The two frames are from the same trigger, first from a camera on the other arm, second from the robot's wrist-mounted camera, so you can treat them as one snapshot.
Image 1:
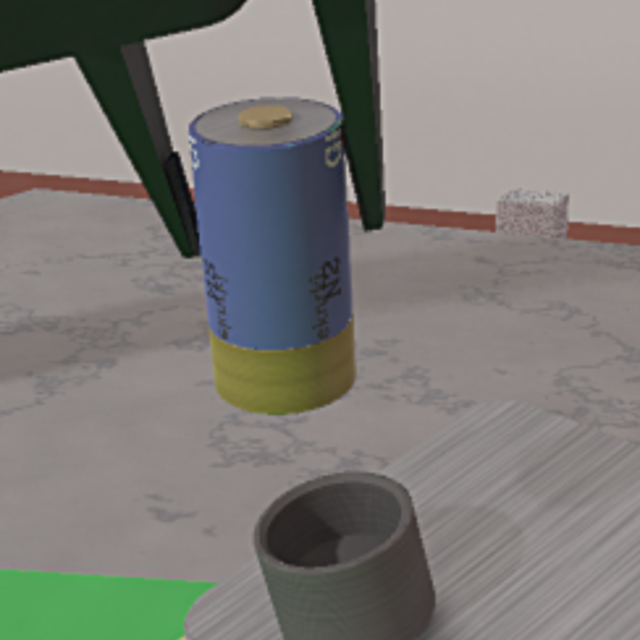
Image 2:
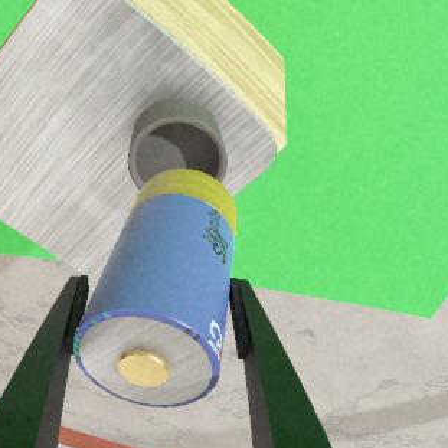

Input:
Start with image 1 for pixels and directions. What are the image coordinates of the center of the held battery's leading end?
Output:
(285, 379)

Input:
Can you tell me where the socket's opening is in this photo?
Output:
(332, 518)

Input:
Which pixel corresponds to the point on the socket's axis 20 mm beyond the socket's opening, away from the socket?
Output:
(307, 432)

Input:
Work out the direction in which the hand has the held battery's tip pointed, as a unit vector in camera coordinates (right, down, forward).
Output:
[0.05, 0.90, 0.43]

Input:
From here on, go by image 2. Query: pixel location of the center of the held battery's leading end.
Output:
(185, 213)

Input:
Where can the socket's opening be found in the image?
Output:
(177, 163)

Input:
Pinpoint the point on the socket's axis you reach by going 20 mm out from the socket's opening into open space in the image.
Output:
(179, 192)

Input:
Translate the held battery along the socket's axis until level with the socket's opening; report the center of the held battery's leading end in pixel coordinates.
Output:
(181, 163)

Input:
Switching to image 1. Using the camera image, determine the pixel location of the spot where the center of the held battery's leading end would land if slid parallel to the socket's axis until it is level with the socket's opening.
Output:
(325, 519)

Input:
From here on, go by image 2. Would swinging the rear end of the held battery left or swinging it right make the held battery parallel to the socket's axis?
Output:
Right

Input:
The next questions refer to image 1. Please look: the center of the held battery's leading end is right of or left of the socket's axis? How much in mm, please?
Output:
Left, 1.2 mm

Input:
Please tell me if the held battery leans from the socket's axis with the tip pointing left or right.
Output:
Left

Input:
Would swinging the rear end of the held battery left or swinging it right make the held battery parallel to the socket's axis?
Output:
Left
